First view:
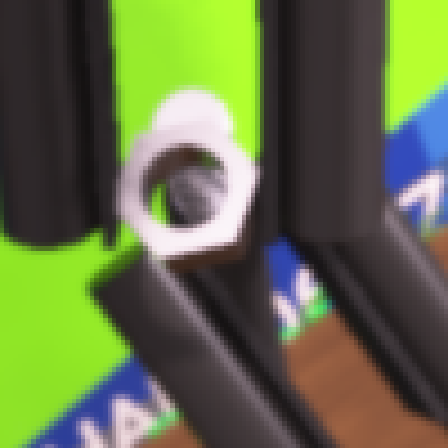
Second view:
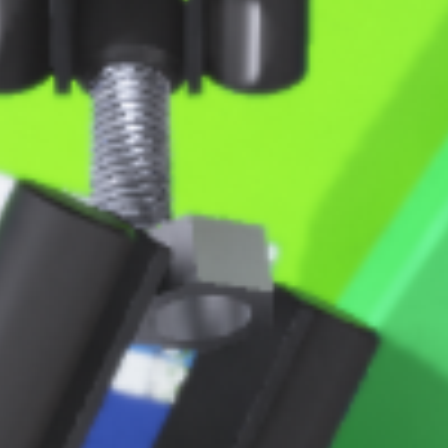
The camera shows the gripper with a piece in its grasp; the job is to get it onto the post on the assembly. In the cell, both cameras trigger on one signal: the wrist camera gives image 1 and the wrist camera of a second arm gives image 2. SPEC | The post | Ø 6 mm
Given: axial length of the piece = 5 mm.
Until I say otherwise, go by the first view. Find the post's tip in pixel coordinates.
x=190, y=123
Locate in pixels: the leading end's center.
x=195, y=207
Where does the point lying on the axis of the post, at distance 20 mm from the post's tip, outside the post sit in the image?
x=162, y=10
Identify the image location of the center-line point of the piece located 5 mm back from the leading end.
x=184, y=187
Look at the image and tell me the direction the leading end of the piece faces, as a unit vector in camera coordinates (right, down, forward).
[0.14, 0.22, 0.97]
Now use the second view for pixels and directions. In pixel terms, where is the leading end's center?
x=192, y=249
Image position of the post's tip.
x=132, y=276
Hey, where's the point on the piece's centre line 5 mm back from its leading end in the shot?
x=200, y=317
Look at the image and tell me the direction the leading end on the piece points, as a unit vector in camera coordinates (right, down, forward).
[-0.10, -0.88, 0.47]
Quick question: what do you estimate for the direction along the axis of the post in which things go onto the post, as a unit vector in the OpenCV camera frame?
[-0.02, -0.87, 0.49]
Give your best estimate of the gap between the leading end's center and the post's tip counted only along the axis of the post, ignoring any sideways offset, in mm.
1.2 mm
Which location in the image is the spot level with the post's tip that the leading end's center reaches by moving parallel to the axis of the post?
x=192, y=233
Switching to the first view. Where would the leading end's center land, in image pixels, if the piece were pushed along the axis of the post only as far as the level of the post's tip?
x=197, y=213
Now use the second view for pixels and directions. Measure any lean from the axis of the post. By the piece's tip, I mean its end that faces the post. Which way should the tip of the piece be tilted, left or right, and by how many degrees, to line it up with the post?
Right, 4 degrees
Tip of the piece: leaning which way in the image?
Left
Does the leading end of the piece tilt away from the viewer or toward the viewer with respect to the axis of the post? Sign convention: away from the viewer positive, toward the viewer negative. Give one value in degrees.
-1
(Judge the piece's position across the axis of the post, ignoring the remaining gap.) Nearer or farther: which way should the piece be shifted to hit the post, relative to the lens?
Farther
